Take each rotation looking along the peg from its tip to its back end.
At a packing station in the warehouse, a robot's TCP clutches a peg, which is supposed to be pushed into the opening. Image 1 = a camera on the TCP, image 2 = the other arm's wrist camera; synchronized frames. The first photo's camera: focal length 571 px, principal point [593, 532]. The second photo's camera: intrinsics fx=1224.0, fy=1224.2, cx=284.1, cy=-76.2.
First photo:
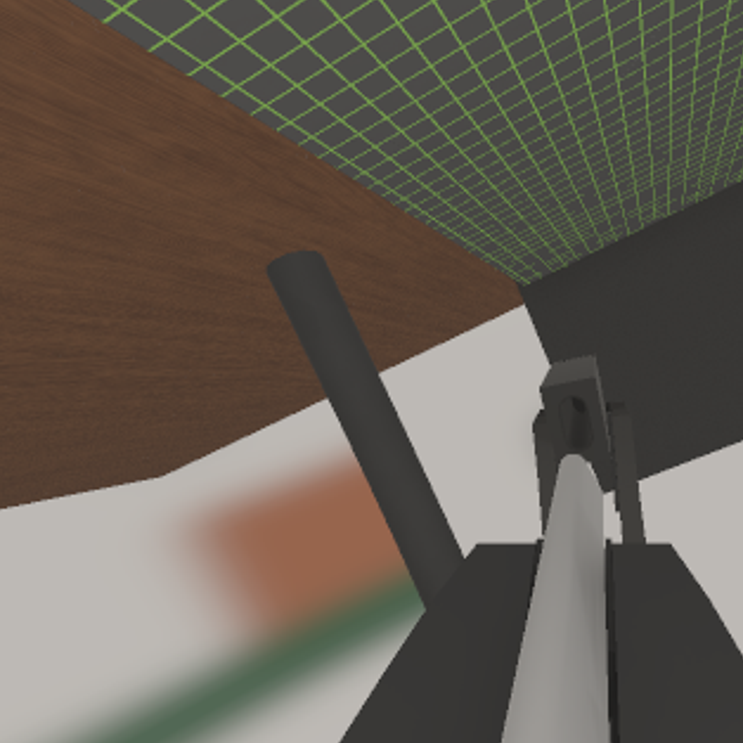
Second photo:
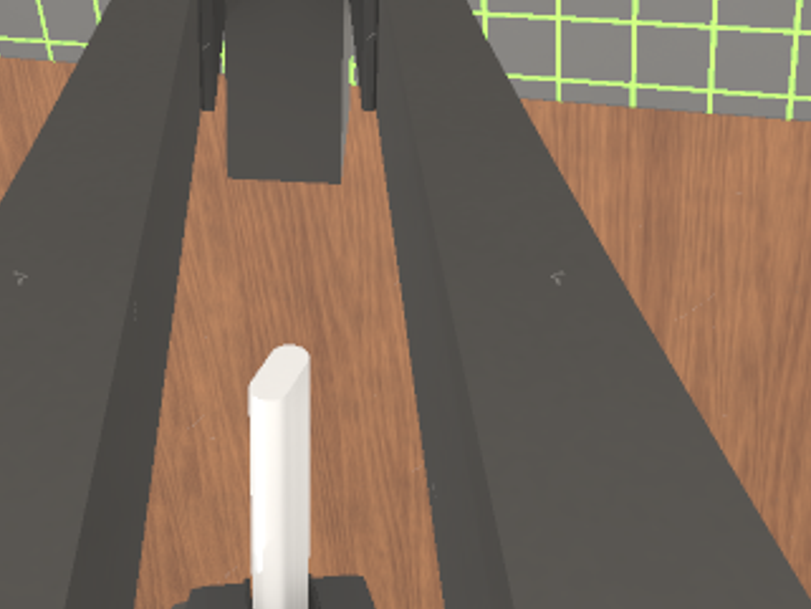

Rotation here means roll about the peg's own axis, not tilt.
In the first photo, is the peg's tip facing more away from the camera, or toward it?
away
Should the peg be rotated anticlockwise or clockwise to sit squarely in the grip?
anticlockwise
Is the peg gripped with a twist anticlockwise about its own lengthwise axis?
no
